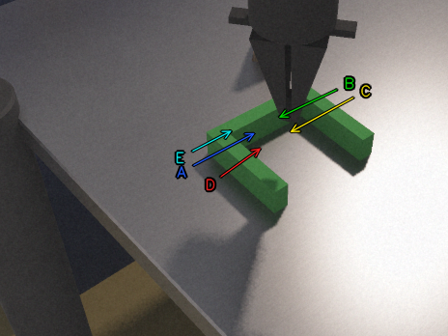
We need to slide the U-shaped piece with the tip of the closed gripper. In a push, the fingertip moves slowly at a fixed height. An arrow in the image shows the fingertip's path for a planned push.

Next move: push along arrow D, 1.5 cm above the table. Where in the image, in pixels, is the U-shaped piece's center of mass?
(281, 135)

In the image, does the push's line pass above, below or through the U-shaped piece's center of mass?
Through it

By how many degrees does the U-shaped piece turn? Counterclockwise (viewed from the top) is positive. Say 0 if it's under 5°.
0
